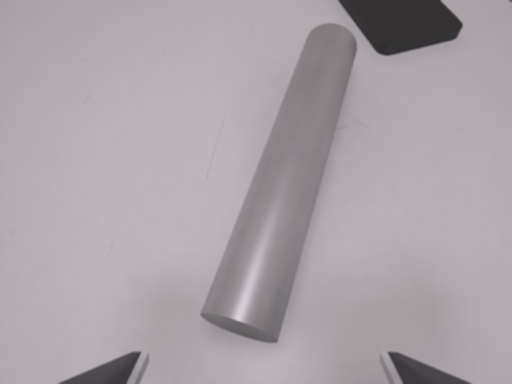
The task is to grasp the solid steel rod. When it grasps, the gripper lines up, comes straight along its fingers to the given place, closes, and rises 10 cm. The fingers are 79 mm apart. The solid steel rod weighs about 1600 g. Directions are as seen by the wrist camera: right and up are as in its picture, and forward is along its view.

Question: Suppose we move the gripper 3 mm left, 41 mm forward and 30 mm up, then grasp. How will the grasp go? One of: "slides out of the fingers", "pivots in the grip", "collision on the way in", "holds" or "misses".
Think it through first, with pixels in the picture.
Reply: Open fingertips: (168, 249) and (342, 249)
Their height above the table: 33 mm
Way in: clear.
The fingers overlap it by 7 mm from their tips.
They meet a corner or a slope.
That's too steep for friction to hold.
Answer: slides out of the fingers
